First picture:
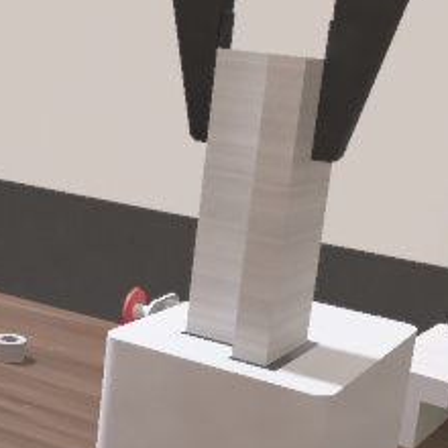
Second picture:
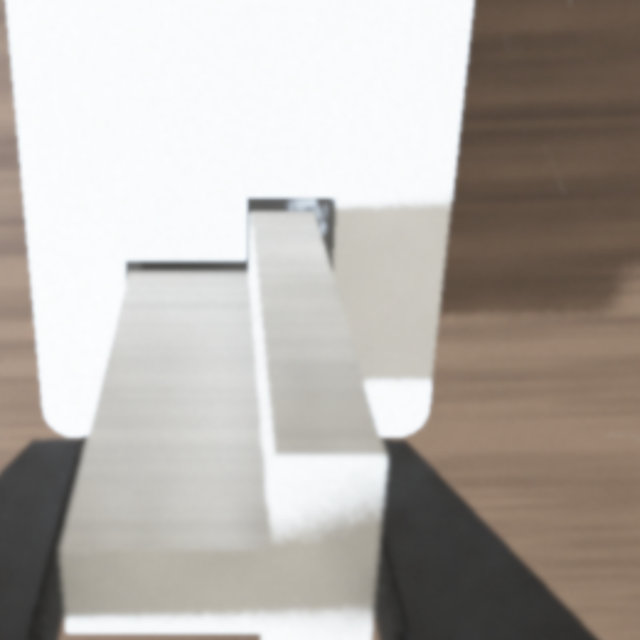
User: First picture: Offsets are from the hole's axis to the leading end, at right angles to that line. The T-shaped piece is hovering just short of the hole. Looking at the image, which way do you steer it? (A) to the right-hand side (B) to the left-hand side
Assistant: A

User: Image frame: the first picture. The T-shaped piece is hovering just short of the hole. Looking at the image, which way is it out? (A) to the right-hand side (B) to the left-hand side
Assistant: B

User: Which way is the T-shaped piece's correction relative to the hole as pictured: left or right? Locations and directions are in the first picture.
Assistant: Right
